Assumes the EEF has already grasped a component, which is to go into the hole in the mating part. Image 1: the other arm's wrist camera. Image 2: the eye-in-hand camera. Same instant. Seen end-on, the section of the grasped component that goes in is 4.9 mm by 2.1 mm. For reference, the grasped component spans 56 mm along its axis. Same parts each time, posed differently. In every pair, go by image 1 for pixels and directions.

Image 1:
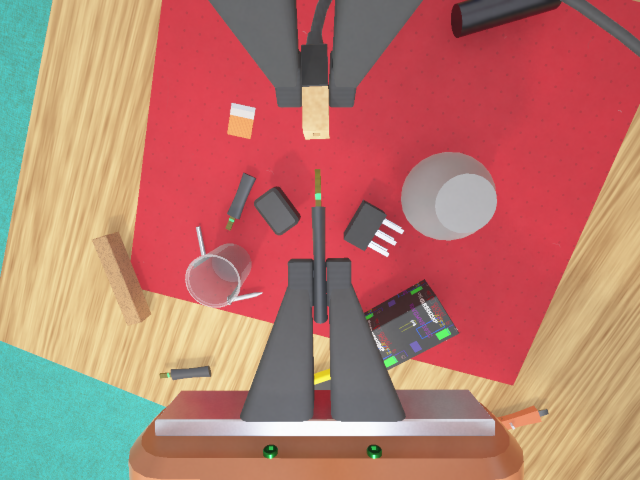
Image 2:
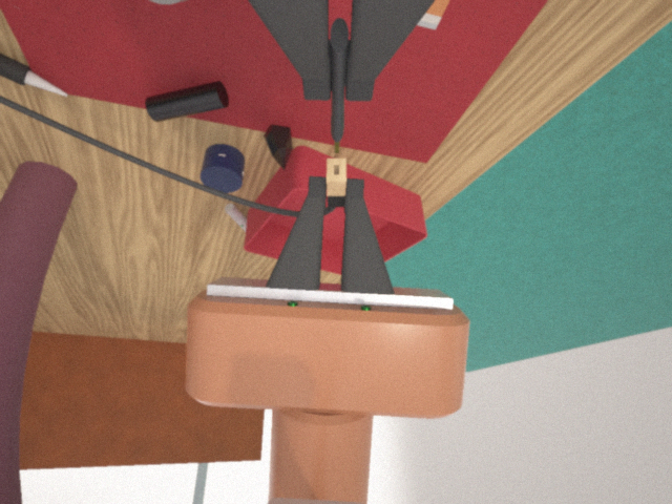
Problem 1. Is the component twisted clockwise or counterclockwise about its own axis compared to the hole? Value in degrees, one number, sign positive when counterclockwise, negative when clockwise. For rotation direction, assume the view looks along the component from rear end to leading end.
-1

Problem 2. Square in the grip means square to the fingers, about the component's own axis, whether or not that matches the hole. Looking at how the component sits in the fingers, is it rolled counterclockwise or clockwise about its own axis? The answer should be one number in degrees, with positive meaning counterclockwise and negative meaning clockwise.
0

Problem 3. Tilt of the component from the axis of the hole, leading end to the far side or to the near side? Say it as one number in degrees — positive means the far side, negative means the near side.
0

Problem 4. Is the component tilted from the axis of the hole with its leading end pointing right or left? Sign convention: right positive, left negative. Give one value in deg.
0

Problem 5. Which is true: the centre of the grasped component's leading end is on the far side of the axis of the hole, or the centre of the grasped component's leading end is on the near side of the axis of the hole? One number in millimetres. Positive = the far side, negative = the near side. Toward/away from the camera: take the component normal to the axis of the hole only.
+3

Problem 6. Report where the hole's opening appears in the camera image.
(316, 135)

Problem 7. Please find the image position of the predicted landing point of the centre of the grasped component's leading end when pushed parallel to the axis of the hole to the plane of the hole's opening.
(317, 137)

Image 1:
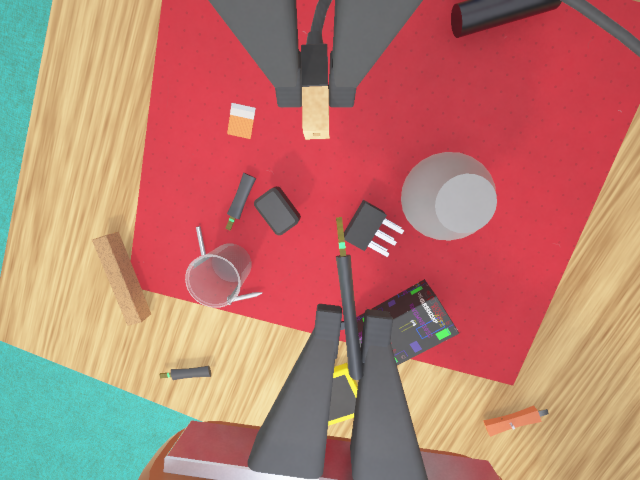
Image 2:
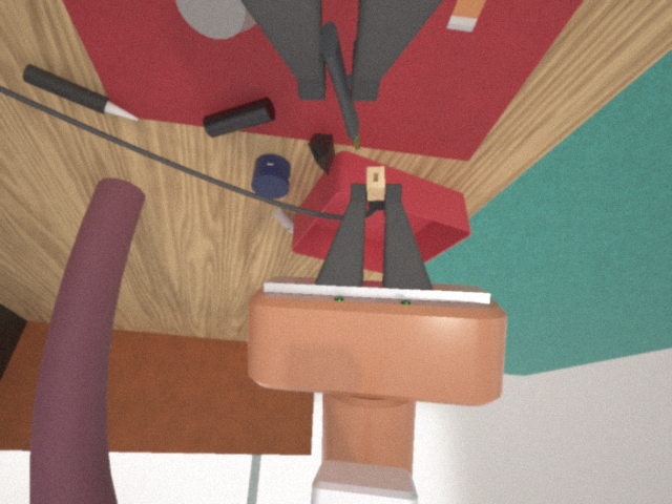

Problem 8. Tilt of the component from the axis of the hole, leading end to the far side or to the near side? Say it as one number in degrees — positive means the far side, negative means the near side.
+3

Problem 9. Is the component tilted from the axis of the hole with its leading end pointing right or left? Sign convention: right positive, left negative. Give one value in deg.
-5

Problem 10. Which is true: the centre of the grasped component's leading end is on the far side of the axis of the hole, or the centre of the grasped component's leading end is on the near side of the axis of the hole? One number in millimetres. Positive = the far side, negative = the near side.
-1

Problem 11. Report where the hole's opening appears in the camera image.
(316, 135)

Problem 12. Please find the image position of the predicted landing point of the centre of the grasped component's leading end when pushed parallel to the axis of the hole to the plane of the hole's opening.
(337, 133)

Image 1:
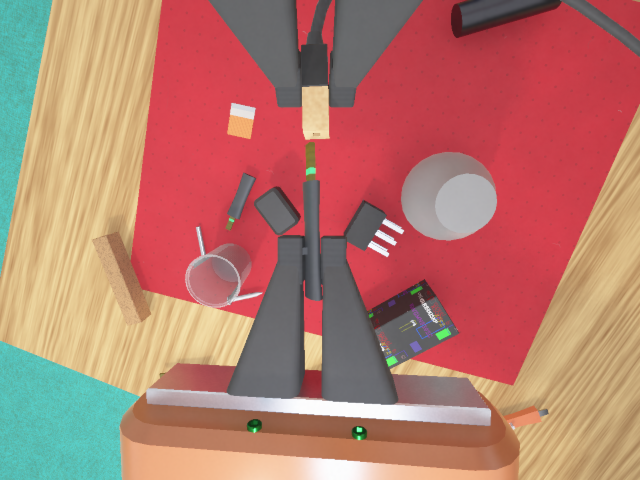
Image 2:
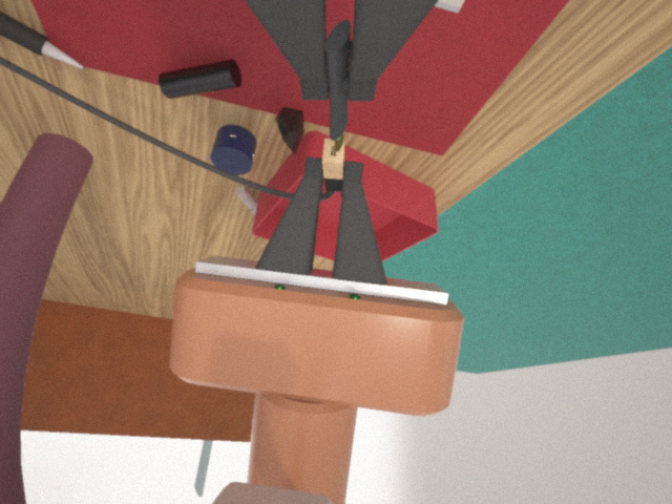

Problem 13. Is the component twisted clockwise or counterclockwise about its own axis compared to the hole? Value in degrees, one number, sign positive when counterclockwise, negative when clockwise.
-20

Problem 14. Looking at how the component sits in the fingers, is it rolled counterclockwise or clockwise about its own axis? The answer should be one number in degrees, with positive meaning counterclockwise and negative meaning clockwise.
-24

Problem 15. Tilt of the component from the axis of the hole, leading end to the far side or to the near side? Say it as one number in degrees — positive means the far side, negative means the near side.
0

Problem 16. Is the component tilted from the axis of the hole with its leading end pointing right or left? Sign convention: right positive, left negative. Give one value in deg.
0

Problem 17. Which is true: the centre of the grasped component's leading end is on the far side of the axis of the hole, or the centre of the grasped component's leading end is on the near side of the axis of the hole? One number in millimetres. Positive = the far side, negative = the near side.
0

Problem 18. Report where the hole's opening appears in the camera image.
(316, 135)

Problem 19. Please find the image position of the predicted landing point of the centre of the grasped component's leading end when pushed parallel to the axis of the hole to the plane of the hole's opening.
(309, 135)

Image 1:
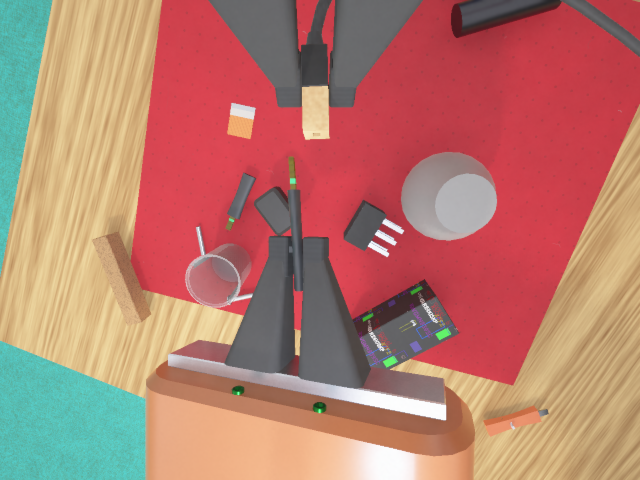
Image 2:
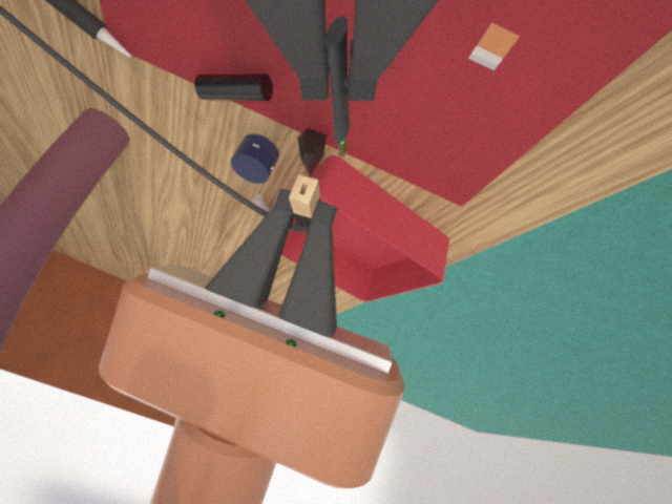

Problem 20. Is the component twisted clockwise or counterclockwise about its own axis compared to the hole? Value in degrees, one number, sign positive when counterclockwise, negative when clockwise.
0

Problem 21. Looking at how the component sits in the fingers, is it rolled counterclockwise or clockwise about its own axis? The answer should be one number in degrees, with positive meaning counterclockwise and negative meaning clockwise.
-17

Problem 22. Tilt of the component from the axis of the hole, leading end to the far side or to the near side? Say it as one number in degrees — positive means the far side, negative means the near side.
-1

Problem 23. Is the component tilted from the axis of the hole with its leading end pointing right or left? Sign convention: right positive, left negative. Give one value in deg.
-3

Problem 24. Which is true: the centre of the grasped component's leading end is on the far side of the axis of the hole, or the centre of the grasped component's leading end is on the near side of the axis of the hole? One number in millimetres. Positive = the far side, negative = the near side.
+21

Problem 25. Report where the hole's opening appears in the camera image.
(316, 135)

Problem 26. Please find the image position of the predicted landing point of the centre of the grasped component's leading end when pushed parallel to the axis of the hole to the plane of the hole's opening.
(291, 147)

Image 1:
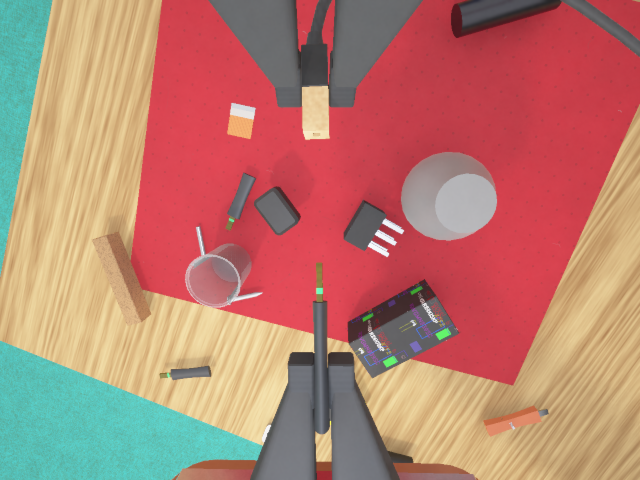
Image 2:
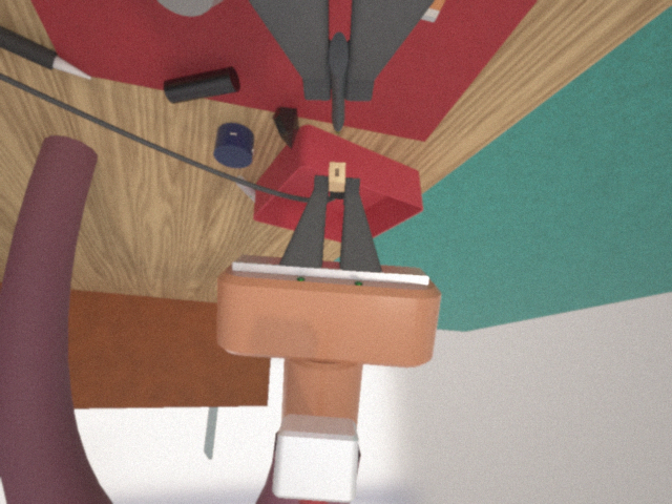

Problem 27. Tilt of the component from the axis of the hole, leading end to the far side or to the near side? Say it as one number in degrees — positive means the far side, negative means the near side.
+10

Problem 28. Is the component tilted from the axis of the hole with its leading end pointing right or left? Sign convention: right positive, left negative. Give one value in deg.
0

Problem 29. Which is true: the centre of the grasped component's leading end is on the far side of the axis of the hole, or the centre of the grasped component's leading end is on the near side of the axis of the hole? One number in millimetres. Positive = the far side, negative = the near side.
0

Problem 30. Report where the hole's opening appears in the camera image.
(316, 135)

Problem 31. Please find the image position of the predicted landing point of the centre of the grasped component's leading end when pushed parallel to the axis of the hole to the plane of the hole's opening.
(316, 135)
